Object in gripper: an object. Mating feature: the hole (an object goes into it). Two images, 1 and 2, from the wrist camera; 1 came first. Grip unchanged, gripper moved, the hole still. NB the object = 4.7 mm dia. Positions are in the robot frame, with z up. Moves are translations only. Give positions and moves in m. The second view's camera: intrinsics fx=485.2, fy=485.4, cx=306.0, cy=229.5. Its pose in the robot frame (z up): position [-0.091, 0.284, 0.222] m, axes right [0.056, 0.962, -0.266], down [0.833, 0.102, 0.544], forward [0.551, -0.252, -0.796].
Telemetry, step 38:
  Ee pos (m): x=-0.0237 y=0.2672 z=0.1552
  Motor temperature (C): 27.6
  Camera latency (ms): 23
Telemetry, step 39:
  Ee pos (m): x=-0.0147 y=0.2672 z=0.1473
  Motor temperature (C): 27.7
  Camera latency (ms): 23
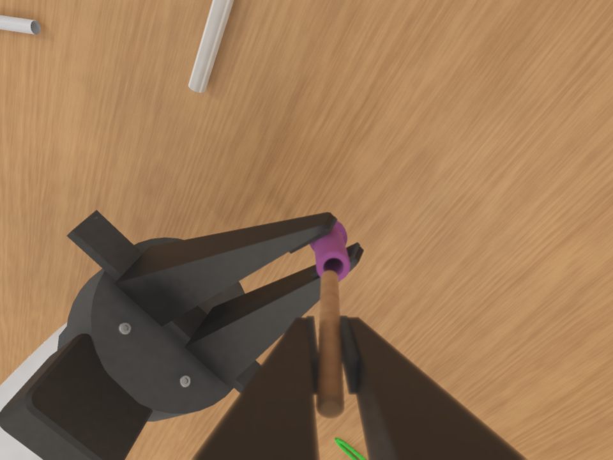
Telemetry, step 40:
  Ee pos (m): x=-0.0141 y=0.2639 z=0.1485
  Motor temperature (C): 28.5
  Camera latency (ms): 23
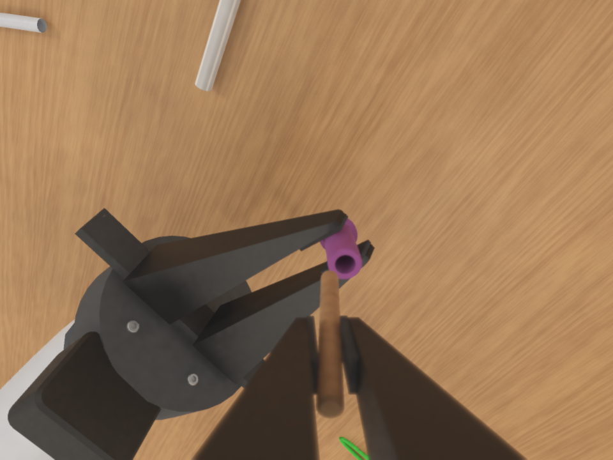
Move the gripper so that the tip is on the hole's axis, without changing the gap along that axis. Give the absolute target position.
x=-0.0140 y=0.2687 z=0.1470
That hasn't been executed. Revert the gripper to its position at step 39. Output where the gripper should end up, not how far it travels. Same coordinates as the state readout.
x=-0.0147 y=0.2672 z=0.1473
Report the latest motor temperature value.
28.5 C
